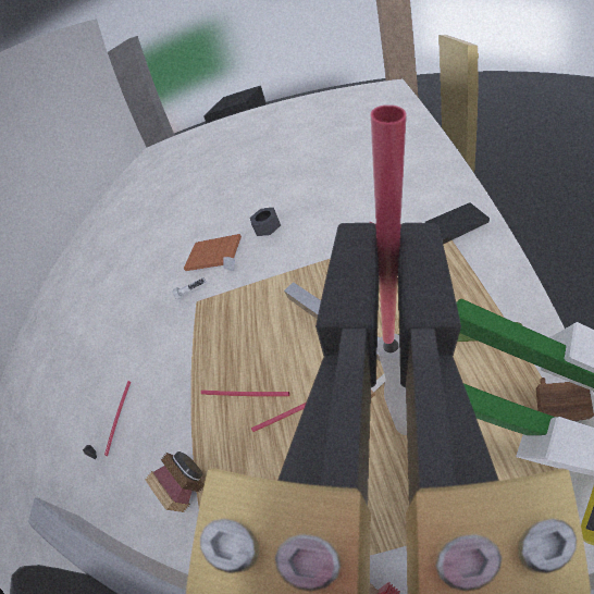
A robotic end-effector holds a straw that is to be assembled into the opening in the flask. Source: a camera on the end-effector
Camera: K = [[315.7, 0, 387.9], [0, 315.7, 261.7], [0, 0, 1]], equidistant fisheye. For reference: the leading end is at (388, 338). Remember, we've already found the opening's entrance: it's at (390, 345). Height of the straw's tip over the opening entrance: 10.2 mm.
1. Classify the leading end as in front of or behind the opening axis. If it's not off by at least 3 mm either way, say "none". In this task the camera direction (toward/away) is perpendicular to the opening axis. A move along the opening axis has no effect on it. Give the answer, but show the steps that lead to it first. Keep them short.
Leading end at (388, 338), opening at (390, 345)
Gap along the axis ≈ 10.2 mm
Pushed straight in, it lands at (390, 349)
Its miss has a component of 4.0 px toward the viewer
Scale that way ≈ 2.05 px/mm
Offset = 4.0 / 2.05 = 2.0 mm
Final answer: none

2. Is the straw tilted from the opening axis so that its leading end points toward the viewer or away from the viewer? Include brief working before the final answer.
Leading end at (388, 338)
50 mm back along its center line: (388, 283)
If it were straight, that would be at (369, 248)
The difference has a component of 34.1 px toward the viewer
At about 2.77 px/mm, that's 34.1 / 2.77 = 12.3 mm
Its upper end leans asin(12.3 / 50) = 14° that way, so its leading end points away from the viewer
Final answer: Away

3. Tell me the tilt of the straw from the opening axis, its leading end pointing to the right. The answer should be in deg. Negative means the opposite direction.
-3

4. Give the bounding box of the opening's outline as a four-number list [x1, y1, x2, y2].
[382, 338, 398, 352]

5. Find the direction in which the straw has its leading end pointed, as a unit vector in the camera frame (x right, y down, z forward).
[0.00, 0.49, 0.87]
